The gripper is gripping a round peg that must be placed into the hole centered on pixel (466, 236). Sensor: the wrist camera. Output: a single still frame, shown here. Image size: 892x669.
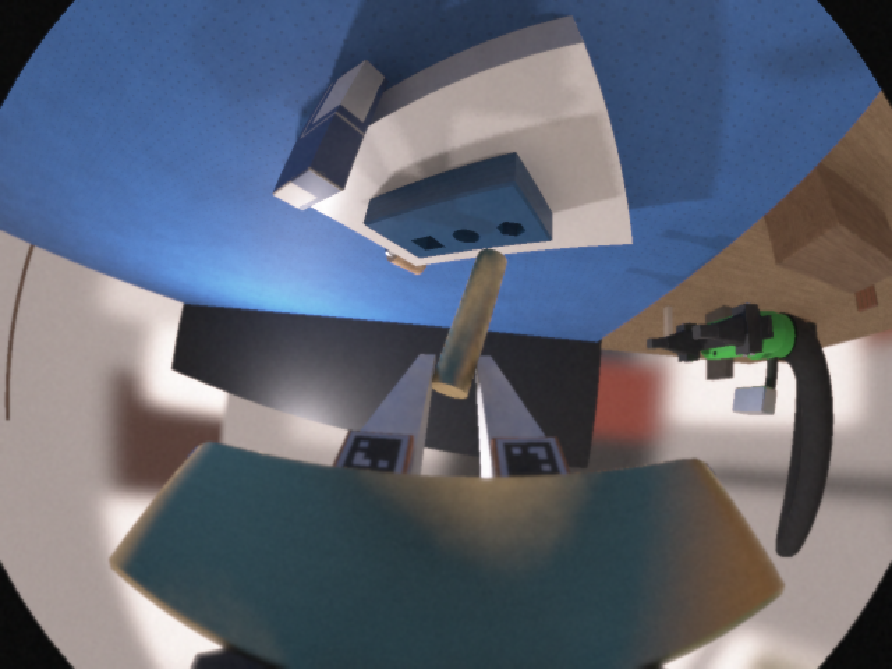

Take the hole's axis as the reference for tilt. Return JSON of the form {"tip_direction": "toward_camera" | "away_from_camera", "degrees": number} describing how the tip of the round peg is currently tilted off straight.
{"tip_direction": "away_from_camera", "degrees": 17}
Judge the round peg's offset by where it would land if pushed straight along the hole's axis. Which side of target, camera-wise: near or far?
Near.
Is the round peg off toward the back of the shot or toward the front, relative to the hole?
Toward the front
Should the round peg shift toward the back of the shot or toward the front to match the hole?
Toward the back
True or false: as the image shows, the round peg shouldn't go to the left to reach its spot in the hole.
False
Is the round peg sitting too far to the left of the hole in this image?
No
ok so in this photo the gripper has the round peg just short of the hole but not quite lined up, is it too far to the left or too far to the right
too far to the right
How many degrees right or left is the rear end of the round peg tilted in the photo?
10° left.
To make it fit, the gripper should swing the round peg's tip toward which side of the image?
Left
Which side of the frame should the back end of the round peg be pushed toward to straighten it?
Right
